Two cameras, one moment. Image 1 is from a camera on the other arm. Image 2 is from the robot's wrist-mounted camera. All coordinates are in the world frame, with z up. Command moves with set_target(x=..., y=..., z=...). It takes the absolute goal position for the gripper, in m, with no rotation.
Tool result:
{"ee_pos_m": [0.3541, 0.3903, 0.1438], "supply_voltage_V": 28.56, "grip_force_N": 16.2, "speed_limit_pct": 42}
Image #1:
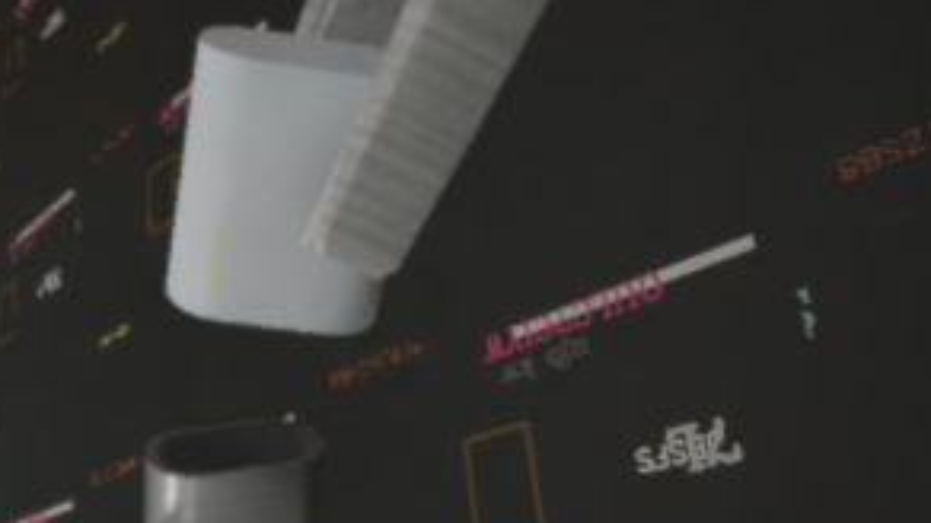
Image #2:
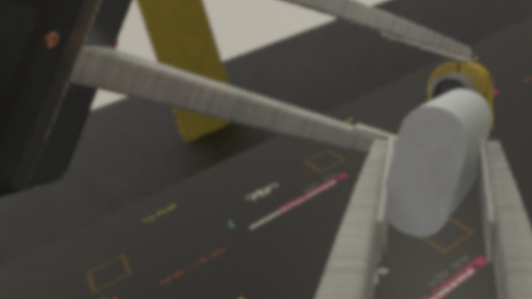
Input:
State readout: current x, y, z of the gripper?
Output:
[0.3541, 0.3903, 0.1438]
